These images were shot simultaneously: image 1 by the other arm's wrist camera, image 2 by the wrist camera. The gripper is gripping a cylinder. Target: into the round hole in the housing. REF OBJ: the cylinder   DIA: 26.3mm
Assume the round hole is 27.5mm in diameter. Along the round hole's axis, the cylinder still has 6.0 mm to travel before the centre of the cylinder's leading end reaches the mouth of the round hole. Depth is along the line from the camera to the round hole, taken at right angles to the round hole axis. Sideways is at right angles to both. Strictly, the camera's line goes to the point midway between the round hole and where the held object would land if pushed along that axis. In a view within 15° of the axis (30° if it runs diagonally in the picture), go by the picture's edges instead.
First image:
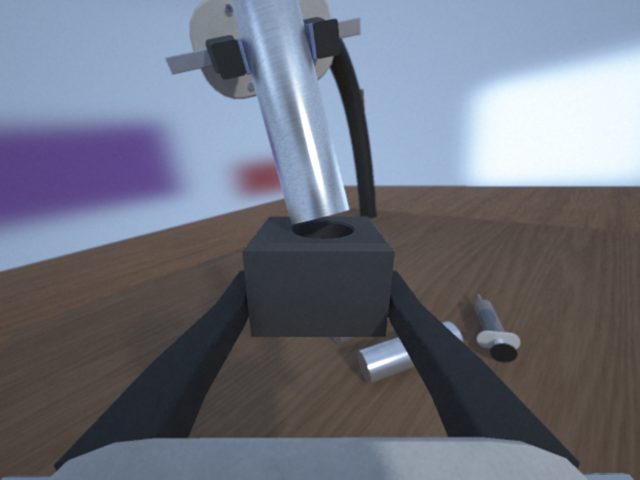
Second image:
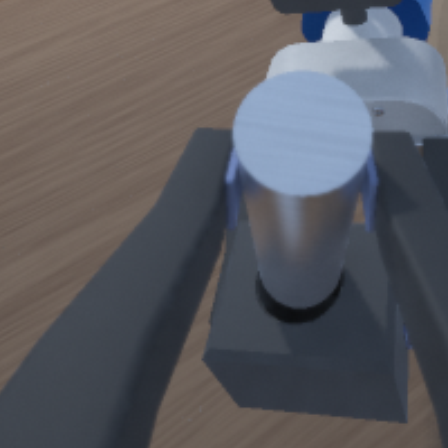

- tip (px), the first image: (320, 216)
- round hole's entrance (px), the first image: (322, 228)
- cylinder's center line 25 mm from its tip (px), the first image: (305, 160)
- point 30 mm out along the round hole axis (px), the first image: (323, 160)
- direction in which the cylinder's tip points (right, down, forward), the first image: [0.25, 0.96, 0.11]
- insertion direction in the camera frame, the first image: [0.00, 0.94, 0.33]
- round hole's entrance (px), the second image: (299, 279)
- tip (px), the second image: (300, 263)
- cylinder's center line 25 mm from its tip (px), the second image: (300, 238)
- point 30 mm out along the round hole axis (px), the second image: (277, 226)
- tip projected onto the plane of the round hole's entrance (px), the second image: (304, 272)
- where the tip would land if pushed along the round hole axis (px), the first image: (320, 229)
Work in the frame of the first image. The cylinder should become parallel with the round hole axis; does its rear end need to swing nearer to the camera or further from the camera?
nearer
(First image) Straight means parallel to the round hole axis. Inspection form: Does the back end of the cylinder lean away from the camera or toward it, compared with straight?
The back end leans 13° away from the camera.
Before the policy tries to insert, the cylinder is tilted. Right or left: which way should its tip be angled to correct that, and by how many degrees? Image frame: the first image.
Left, 15 degrees
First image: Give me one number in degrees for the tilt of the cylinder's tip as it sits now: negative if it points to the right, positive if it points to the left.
-15°
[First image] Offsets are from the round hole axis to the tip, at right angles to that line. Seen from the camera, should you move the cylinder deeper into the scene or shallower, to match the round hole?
Deeper
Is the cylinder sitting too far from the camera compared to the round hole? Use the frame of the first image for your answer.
No
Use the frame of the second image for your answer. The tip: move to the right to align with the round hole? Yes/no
no
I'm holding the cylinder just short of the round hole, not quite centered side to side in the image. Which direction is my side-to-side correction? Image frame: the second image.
Leftward.
